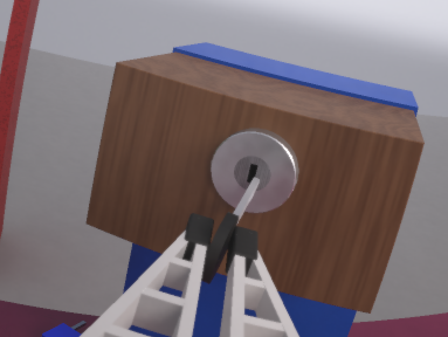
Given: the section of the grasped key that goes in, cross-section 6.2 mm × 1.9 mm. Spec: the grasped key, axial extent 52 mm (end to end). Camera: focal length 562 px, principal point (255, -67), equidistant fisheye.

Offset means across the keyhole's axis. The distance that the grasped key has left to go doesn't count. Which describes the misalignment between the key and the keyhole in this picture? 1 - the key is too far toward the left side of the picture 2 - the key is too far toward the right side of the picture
2
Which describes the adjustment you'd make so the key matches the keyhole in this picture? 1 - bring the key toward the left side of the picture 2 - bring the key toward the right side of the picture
1
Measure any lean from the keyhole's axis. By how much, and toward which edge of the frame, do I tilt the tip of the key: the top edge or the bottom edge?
8° toward the bottom edge
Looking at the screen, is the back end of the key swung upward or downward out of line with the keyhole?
downward
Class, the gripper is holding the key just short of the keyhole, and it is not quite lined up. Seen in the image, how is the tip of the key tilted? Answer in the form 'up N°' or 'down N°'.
up 8°
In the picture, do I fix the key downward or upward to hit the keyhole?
Fix it upward in the picture.
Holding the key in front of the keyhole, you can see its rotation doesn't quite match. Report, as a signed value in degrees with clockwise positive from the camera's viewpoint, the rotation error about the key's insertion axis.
+6 degrees
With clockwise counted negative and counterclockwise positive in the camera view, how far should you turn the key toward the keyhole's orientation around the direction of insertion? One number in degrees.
+6°
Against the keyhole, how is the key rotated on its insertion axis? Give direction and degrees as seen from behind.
Clockwise 6°
